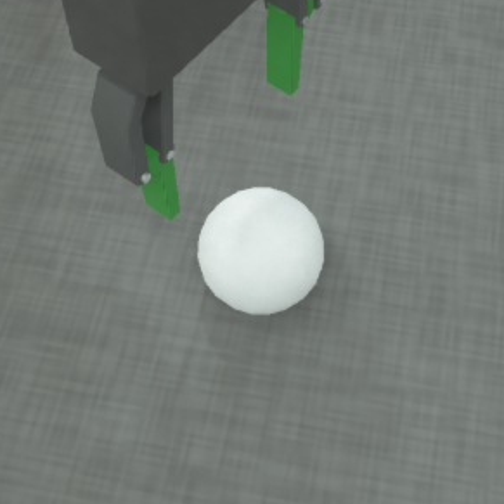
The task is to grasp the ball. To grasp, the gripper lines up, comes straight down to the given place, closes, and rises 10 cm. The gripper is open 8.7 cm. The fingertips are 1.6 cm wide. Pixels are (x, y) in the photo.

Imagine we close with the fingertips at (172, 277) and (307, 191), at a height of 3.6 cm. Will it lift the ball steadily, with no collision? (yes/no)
yes
